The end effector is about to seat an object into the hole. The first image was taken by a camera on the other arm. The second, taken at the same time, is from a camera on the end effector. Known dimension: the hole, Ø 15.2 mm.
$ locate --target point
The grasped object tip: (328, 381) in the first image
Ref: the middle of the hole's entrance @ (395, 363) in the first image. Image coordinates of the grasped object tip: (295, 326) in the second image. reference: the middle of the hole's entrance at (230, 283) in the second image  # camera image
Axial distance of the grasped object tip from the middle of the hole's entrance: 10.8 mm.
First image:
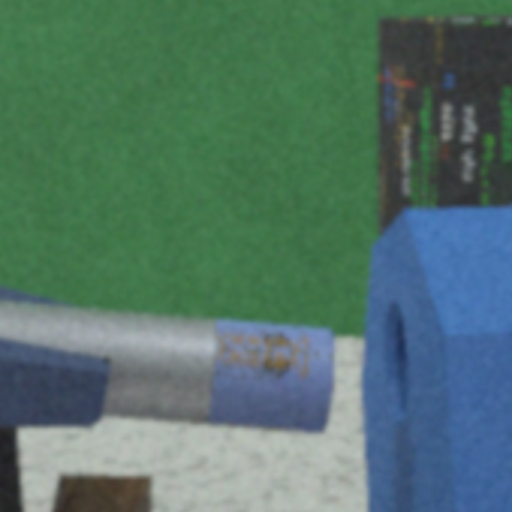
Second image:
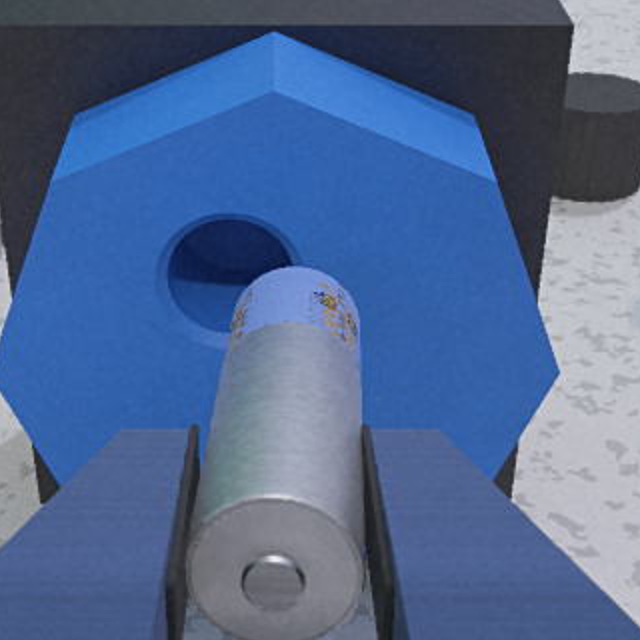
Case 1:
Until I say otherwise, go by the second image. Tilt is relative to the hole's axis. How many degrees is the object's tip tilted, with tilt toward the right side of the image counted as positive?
3°

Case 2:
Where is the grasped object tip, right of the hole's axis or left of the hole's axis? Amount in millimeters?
Right, 7.6 mm

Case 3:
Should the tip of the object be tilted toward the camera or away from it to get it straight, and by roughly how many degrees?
Toward the camera, 6°

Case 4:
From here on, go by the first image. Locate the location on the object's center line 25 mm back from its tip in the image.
(143, 366)

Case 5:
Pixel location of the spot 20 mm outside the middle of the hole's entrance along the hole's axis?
(255, 369)

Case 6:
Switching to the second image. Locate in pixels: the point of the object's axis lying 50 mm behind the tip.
(273, 576)

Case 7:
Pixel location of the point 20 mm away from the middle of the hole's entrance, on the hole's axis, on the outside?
(224, 371)

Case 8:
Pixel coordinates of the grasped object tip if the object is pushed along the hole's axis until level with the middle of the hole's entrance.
(295, 281)

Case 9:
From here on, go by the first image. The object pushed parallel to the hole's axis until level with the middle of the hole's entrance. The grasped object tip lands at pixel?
(406, 378)
